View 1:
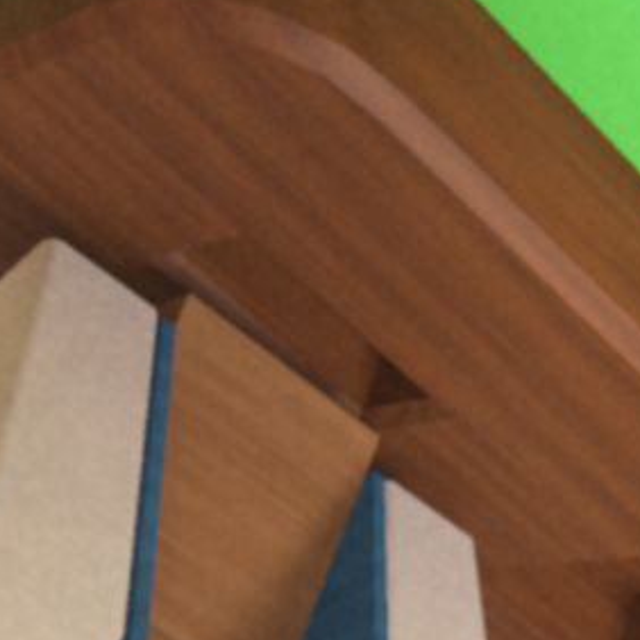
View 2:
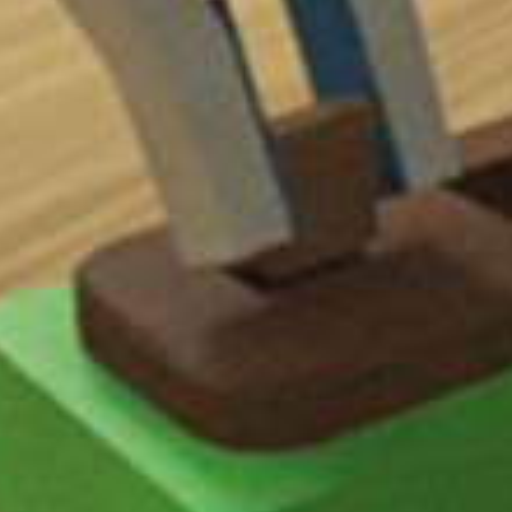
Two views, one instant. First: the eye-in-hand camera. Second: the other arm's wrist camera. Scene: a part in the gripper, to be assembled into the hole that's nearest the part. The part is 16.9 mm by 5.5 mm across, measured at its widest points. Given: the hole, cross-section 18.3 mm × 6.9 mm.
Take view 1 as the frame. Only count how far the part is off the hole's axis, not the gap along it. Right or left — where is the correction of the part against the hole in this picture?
Right
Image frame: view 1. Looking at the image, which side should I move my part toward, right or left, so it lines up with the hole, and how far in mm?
Right, 1.6 mm
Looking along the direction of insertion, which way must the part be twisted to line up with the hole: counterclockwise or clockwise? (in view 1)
clockwise
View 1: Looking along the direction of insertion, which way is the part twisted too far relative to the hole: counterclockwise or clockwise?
counterclockwise
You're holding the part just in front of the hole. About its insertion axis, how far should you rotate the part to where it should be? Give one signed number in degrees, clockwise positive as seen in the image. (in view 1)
+5°
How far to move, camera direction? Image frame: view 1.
2.3 mm toward the camera.
